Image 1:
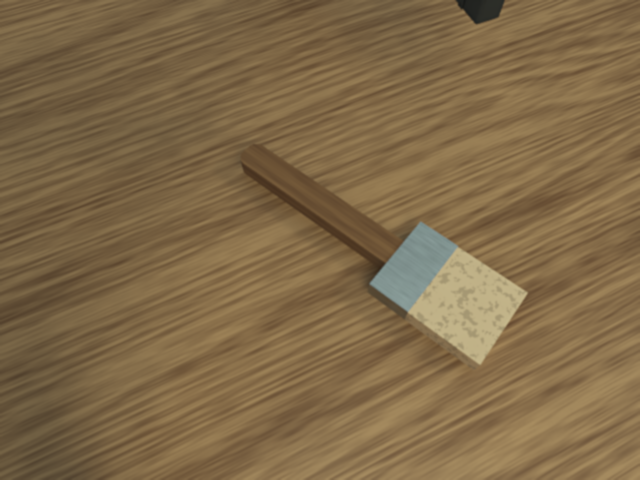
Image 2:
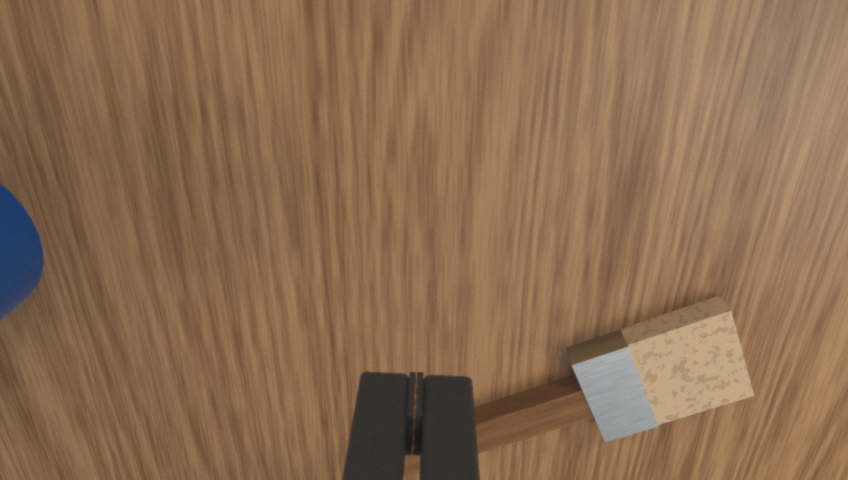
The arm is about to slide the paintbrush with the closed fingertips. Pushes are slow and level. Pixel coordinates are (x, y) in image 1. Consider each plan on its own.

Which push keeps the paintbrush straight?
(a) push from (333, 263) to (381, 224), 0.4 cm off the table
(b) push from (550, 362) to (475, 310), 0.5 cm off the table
(b)

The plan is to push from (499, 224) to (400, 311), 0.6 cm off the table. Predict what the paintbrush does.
It slides, and turns clockwise by about 30° (seen from above).

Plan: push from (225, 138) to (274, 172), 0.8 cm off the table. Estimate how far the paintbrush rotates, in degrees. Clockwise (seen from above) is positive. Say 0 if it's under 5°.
0

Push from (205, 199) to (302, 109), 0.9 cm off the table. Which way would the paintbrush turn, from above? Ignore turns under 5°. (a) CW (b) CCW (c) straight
a

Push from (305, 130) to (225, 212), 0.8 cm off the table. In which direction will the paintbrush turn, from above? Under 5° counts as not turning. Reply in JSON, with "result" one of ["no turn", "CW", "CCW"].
{"result": "CCW"}

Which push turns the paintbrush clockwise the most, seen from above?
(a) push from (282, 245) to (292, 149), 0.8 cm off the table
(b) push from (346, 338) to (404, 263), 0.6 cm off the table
(a)

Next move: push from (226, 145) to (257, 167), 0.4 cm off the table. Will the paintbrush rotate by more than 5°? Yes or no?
No

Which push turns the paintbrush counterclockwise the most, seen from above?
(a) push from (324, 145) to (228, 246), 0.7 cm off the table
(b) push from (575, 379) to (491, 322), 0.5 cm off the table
(a)

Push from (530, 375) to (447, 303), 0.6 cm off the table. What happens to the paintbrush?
It slides along with almost no turn.
